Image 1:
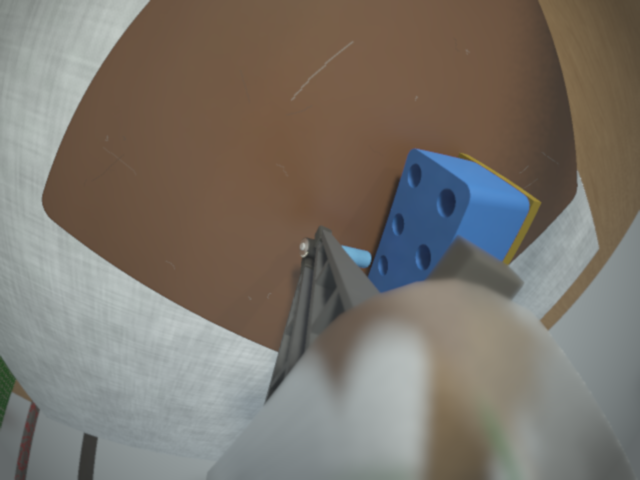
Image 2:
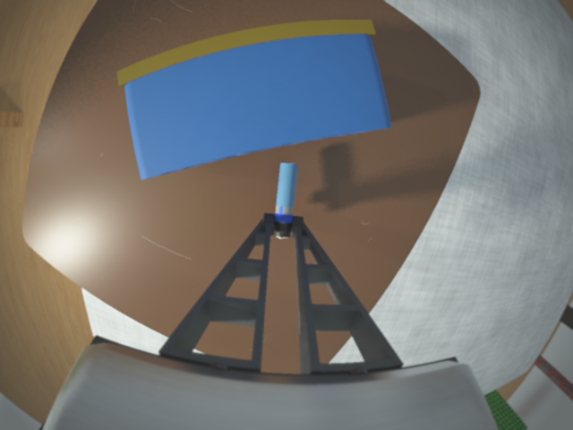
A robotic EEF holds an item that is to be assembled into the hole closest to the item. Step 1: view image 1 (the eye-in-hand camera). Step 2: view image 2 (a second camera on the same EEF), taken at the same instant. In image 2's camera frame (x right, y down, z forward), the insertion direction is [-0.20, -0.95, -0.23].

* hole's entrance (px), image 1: (383,265)
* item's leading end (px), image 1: (365,259)
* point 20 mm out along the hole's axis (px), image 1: (353,265)
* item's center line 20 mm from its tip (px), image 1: (339,254)
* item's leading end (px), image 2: (289,163)
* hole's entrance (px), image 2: (288,145)
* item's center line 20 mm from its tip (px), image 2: (285,196)
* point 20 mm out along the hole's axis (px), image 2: (295,178)
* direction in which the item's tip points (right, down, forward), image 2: [0.10, -0.99, -0.08]
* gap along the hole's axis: 11.1 mm
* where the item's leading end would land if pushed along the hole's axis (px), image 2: (285,145)
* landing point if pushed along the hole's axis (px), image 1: (381,259)
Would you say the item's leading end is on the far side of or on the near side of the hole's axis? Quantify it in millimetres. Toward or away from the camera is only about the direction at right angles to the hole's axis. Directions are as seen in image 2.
4.1 mm to the far side
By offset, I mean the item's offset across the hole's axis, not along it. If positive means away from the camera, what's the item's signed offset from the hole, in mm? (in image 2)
+4.1 mm
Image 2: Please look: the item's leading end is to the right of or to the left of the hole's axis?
left
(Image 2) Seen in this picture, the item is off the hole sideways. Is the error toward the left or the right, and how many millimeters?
Toward the left, 1.7 mm
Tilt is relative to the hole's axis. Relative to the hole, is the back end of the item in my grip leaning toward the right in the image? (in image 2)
No
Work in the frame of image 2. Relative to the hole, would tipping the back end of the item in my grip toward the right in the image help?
Yes
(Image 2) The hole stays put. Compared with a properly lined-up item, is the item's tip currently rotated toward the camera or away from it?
The tip is rotated 10.1° away from the camera.
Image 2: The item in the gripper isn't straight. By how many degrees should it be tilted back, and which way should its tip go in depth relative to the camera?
10.1°, tip toward the camera
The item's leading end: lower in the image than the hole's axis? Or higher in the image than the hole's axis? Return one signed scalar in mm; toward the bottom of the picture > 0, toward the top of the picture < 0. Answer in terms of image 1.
-3.7
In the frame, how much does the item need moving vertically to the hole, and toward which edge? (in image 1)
3.7 mm, toward the bottom edge
